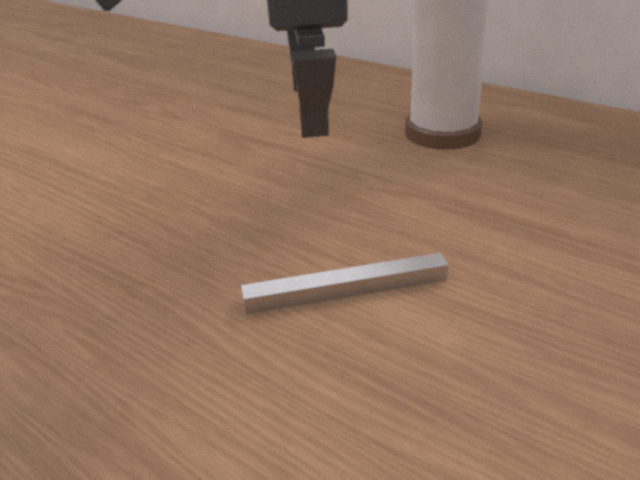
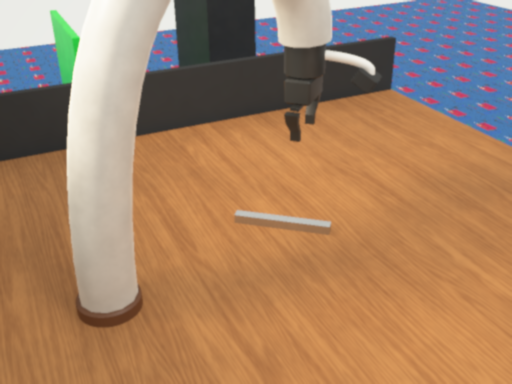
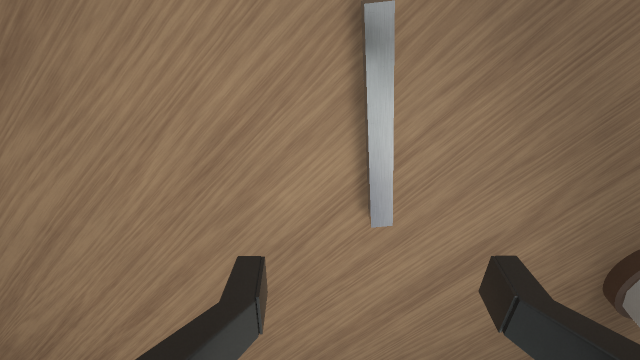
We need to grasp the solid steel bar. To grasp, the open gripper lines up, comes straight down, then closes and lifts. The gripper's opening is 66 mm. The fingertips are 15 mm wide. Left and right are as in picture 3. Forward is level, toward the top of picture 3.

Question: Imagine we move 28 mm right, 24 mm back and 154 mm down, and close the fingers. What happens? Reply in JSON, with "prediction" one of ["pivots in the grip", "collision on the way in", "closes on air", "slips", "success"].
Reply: {"prediction": "success"}
